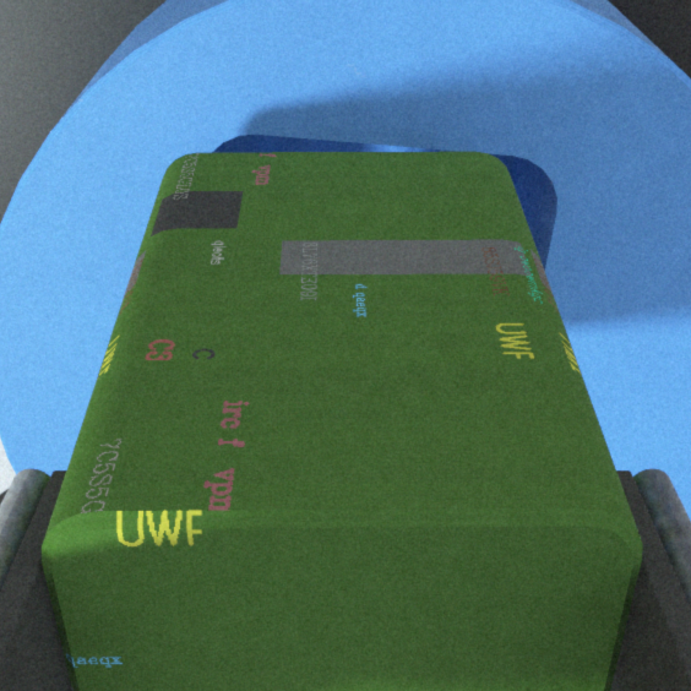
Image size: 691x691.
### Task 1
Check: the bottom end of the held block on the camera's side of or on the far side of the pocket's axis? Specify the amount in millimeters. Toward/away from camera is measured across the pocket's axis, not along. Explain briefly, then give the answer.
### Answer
Leading end at [337, 270], pocket at [370, 277]
Gap along the axis ≈ 10.5 mm
Pushed straight in, it lands at [337, 239]
Its miss has a component of 38.8 px towards the camera
Scale that way ≈ 6.36 px/mm
Offset = 38.8 / 6.36 = 6.1 mm
Answer: camera's side, 6.1 mm
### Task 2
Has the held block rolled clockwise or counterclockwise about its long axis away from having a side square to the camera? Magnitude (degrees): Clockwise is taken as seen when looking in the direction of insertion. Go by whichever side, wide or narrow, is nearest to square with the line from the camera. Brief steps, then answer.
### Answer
Across its leading end, its midline runs from [178, 270] to [495, 269]
Square to the camera, that would run from [178, 272] to [495, 267]
So it's rolled about 1° clockwise
Answer: clockwise, 1 degree
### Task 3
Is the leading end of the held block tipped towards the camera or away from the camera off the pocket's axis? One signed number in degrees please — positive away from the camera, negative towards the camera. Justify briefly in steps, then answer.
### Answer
Leading end at [337, 270]
50 mm back along its center line: [340, 509]
If it were straight, that would be at [333, 487]
The difference has a component of 22.3 px away from the camera
At about 8.3 px/mm, that's 22.3 / 8.3 = 2.7 mm
Its back end leans asin(2.7 / 50) = 3° that way, so its leading end points towards the camera
Answer: -3
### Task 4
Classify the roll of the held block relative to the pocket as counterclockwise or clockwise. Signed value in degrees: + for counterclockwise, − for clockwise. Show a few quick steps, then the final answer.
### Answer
Across its leading end, its midline runs from [178, 270] to [495, 269]
Matched to the pocket, that would run from [177, 258] to [493, 281]
So it's rolled about 5° counterclockwise
Answer: +5
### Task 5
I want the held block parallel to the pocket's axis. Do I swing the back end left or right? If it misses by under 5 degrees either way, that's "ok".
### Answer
ok
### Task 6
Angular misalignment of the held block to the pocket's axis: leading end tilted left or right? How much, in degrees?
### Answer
left, 1 degree
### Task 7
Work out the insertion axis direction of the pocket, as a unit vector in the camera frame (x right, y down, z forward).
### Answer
[0.00, -0.56, 0.83]
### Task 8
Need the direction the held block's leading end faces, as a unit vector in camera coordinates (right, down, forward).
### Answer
[-0.01, -0.60, 0.80]
